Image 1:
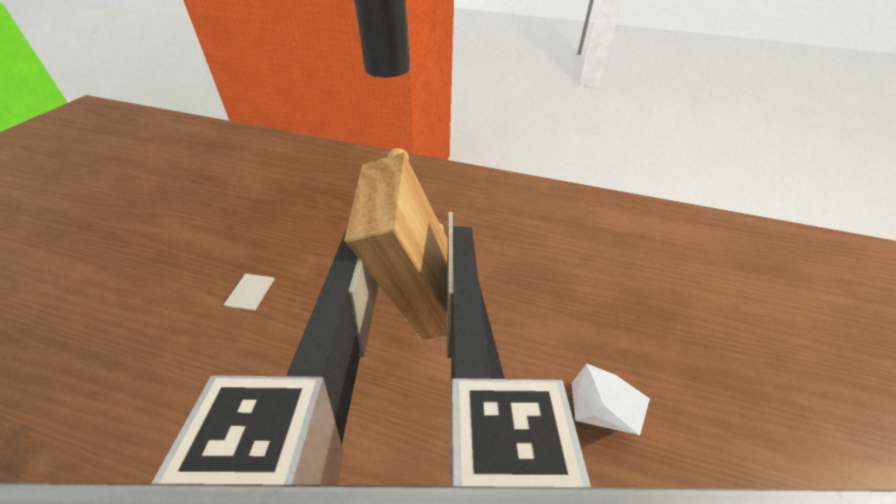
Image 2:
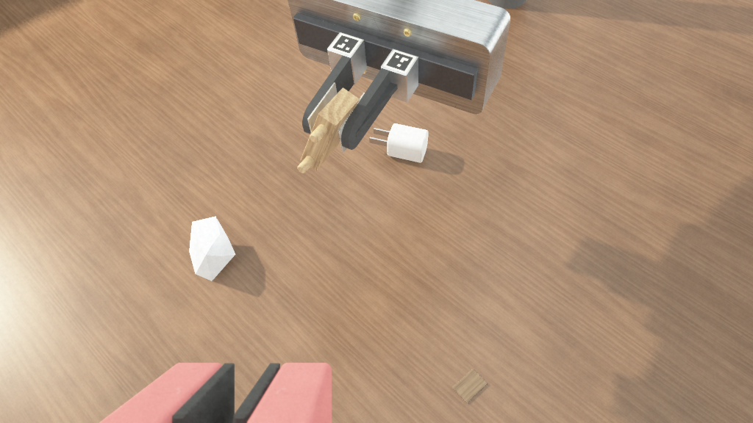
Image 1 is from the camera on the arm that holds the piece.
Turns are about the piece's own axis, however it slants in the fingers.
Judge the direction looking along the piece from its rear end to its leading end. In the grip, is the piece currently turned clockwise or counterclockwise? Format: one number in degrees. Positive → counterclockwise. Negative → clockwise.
20
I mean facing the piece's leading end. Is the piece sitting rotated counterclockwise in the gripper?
No
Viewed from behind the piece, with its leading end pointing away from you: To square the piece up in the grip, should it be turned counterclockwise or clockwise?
Clockwise
